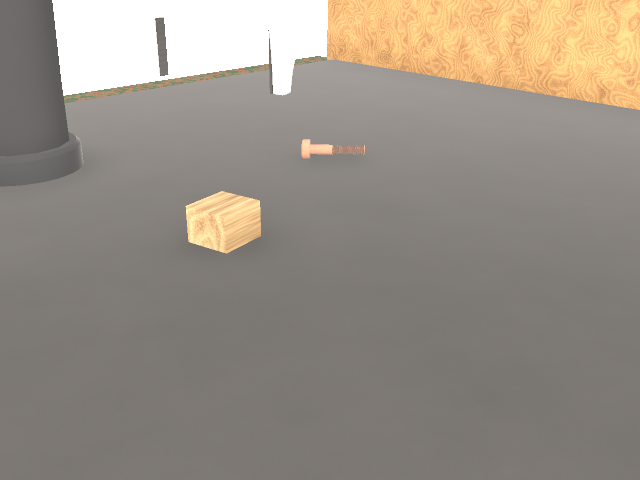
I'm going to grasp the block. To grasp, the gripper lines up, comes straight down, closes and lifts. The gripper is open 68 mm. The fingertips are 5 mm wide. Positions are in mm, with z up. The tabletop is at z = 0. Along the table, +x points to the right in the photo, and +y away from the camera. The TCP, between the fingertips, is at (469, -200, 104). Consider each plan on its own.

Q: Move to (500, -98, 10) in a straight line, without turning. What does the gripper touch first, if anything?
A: Nothing

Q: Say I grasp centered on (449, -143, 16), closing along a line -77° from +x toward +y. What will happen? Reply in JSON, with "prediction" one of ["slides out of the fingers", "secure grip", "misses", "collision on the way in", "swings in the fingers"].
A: {"prediction": "slides out of the fingers"}

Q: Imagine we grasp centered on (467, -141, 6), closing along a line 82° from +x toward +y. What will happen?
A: It's held firmly, and lifts cleanly.

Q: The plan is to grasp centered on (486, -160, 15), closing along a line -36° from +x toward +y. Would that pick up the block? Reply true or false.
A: false

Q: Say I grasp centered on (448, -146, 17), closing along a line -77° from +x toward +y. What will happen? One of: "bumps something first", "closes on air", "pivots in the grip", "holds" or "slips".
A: slips

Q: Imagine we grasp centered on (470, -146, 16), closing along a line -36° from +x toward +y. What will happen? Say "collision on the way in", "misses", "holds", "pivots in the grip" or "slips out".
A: holds

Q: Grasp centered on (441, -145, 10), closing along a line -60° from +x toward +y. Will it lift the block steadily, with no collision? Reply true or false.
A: false

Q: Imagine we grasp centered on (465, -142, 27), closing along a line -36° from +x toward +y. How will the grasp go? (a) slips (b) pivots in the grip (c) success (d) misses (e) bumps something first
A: d

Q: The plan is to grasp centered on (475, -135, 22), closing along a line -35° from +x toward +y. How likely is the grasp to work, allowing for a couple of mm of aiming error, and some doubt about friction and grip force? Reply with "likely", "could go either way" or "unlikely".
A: unlikely

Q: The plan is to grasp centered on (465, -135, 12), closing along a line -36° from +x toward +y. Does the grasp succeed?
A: Yes.

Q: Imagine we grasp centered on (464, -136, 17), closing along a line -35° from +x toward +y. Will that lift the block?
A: Yes.

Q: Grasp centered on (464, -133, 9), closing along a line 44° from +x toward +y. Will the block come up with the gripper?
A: Yes.

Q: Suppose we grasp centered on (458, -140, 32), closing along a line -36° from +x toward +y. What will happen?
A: The fingers miss it, and close on air.
